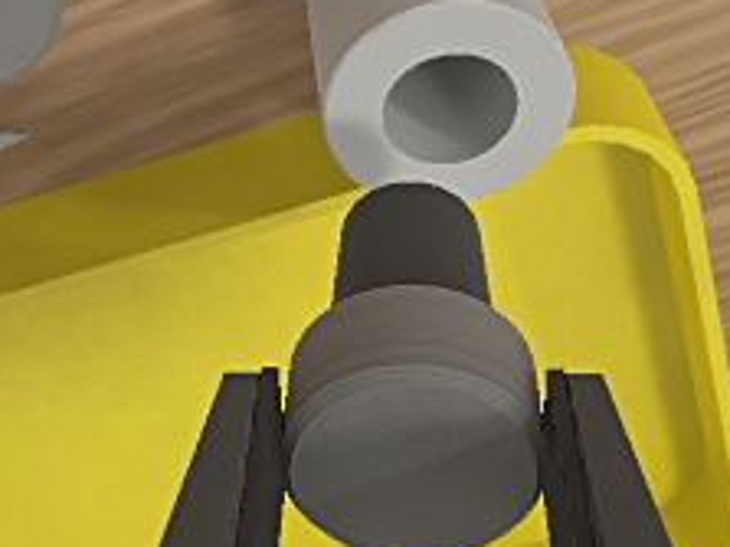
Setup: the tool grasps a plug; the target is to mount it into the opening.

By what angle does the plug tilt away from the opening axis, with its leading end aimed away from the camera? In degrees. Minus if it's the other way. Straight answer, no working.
+6.6
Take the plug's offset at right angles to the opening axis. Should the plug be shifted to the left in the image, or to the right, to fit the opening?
It should be shifted to the right.
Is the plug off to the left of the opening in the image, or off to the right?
It's off to the left.
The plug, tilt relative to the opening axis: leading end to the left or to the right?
Right
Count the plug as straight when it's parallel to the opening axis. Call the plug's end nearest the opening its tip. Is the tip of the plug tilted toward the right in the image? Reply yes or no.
yes
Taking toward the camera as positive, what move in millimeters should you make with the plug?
1 mm
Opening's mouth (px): [450, 110]
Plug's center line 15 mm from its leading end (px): [411, 347]
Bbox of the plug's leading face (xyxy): [340, 181, 480, 293]
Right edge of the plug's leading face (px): [479, 227]
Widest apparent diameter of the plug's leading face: 140 px
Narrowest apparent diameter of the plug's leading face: 112 px
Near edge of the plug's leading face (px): [396, 182]
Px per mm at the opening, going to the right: 8.9
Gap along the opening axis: 17 mm
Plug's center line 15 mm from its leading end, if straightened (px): [434, 357]
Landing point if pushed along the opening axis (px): [388, 135]
